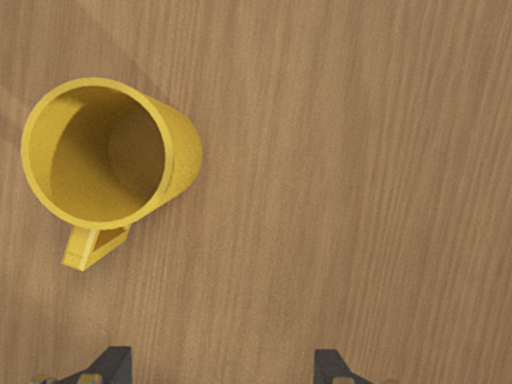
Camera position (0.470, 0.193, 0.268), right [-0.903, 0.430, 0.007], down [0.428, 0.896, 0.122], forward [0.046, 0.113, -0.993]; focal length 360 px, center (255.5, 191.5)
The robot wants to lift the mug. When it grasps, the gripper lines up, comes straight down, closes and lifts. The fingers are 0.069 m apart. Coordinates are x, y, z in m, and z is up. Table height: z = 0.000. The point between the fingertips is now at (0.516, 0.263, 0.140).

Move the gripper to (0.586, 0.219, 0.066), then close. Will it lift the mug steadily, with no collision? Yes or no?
No
